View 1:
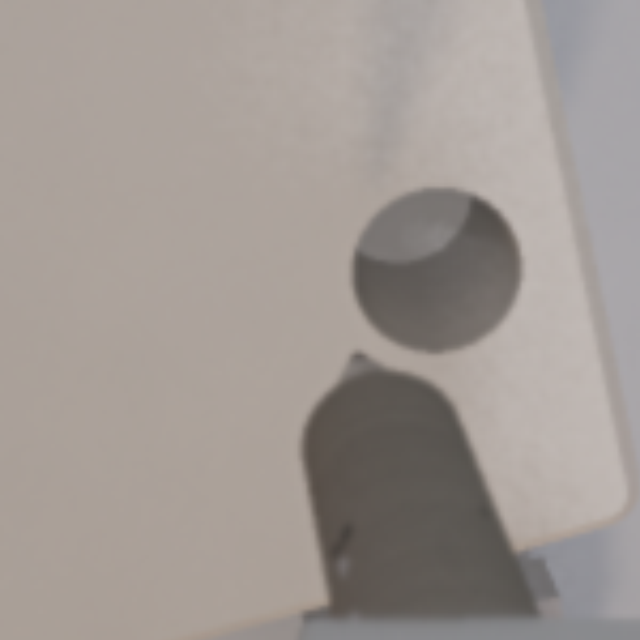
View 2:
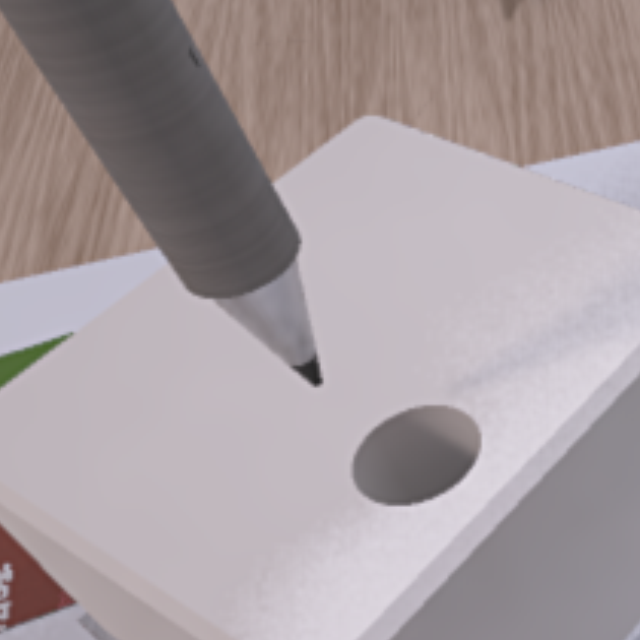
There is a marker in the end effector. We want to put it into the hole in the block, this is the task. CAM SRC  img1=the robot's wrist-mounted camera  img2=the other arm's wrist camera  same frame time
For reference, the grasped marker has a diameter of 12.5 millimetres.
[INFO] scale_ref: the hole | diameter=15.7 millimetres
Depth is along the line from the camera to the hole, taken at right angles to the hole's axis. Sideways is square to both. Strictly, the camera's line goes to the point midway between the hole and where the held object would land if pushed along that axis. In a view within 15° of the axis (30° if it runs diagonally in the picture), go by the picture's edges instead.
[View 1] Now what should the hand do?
Shift the marker 9.4 mm to the right and 1.3 mm nearer to the camera. Then guide it straight in.
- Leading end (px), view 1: x=357, y=358
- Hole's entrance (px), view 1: x=437, y=271
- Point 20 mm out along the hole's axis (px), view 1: x=472, y=342
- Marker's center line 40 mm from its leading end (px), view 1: x=418, y=566
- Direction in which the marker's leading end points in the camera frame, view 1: [-0.21, -0.40, 0.89]
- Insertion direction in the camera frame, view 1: [-0.21, -0.39, 0.90]
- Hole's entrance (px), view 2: x=416, y=453
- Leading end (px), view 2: x=317, y=383
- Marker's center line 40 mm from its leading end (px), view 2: x=139, y=89
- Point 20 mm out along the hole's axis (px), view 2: x=354, y=335
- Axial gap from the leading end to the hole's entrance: 10.1 mm
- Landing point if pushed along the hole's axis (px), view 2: x=350, y=439
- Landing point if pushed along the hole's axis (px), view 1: x=346, y=321
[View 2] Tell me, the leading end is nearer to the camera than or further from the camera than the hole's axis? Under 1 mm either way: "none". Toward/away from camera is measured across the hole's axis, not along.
Further
